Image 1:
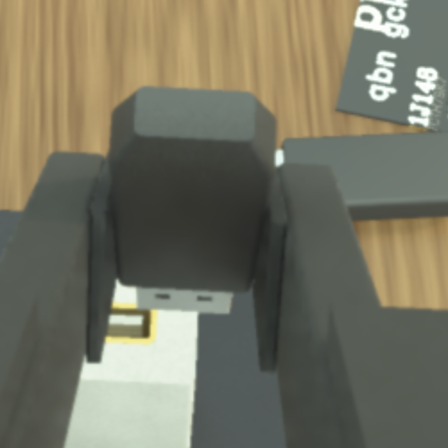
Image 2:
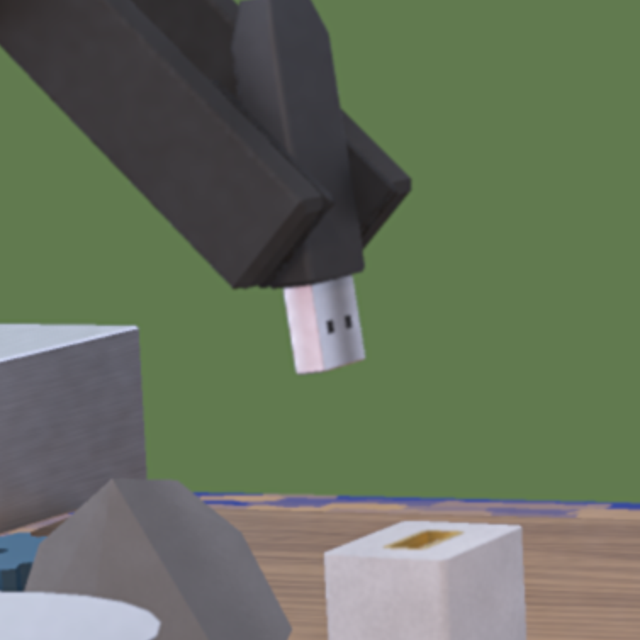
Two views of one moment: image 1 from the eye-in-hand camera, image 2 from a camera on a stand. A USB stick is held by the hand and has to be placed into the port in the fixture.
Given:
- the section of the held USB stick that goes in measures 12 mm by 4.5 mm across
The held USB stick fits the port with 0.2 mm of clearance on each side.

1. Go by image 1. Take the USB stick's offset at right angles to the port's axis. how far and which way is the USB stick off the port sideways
10 mm right
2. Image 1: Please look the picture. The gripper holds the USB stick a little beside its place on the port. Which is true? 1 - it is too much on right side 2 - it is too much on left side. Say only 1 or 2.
1
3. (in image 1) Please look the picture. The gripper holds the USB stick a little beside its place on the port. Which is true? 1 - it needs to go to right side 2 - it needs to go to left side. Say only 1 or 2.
2
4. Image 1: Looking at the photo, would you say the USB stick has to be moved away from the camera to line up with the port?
Yes
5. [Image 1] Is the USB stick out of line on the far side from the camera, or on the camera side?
On the camera side, 8 mm.
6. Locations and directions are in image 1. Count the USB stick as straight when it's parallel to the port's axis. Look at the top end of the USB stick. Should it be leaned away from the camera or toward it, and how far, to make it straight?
Away from the camera, 7 degrees
